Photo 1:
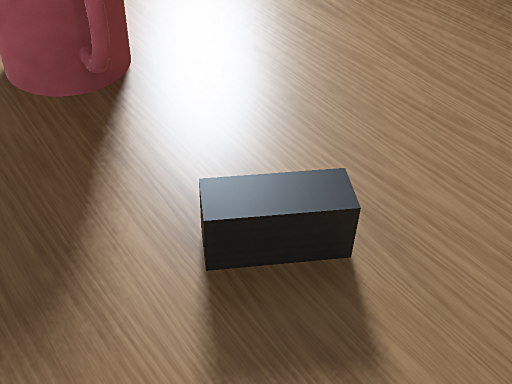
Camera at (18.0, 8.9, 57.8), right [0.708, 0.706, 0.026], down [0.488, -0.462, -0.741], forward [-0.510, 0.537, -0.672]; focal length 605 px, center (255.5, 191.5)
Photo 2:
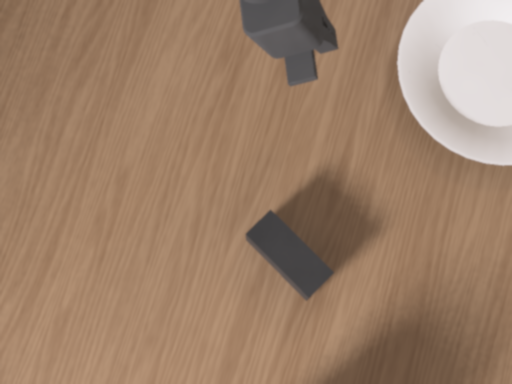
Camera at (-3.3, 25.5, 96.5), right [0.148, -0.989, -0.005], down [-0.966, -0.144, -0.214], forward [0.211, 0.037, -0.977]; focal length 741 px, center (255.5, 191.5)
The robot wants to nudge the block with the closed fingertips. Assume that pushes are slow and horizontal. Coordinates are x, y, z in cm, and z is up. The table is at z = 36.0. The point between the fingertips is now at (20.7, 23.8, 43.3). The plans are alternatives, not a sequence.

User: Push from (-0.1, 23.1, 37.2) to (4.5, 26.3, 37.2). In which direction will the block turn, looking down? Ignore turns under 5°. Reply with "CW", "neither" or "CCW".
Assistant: CW

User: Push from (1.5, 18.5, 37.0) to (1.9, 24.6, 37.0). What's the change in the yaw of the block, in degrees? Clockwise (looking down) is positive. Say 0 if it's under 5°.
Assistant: 45

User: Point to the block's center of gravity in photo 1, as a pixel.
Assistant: (276, 218)

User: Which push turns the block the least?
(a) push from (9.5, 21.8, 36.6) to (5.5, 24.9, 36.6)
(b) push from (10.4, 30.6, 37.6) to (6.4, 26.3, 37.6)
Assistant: (b)

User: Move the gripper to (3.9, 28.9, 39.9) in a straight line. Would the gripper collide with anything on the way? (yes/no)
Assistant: no
